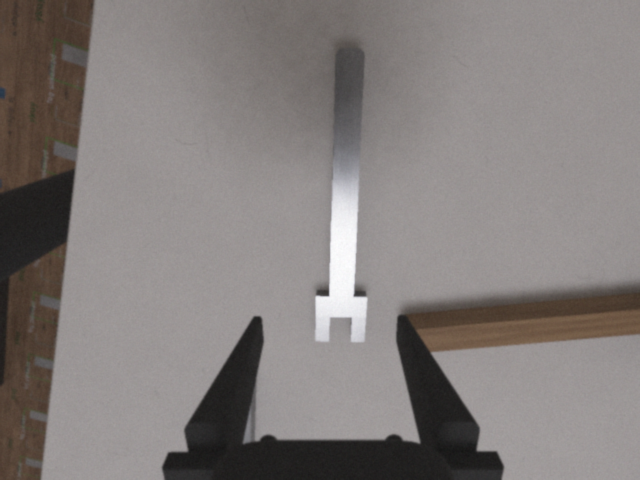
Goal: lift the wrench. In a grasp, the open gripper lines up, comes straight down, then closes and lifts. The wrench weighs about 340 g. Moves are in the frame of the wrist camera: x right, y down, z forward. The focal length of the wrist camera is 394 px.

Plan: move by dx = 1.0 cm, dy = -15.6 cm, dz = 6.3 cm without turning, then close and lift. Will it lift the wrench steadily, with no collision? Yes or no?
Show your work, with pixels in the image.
Open fingertips: [293, 54] and [392, 51]
Their height above the table: 0.5 cm
Way in: clear.
The fingers overlap it by 0.5 cm from their tips.
Width at the pads: 1.7 cm
Once gripped, the pads press on it head-on.
Weight: about 340 g
Center of mass: [343, 226], 11.2 cm horizontally from the middle of where it's gripped
That's more twist than the pads can resist.
Answer: No

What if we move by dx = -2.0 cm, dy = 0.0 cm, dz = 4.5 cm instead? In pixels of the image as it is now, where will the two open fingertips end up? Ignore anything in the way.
[239, 311] and [346, 310]

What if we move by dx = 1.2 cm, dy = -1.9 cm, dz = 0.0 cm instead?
[288, 287] and [421, 286]
